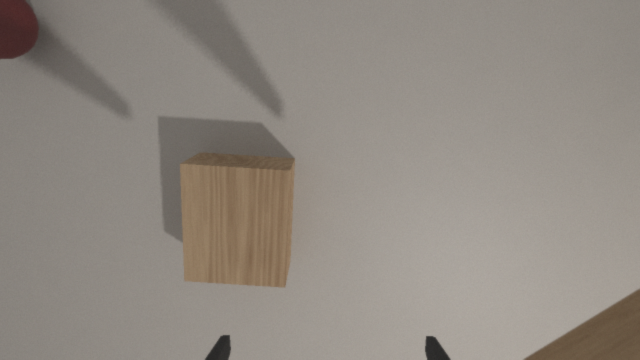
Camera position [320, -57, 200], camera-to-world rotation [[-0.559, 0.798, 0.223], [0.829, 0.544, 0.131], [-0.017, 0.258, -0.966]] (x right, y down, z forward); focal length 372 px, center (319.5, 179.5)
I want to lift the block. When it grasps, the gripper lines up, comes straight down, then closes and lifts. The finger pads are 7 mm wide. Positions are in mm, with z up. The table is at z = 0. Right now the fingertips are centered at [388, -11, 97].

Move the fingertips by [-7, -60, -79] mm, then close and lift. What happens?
It's held firmly, and lifts cleanly.

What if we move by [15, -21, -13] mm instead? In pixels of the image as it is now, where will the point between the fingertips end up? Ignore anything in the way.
[254, 319]

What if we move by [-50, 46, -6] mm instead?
[531, 290]
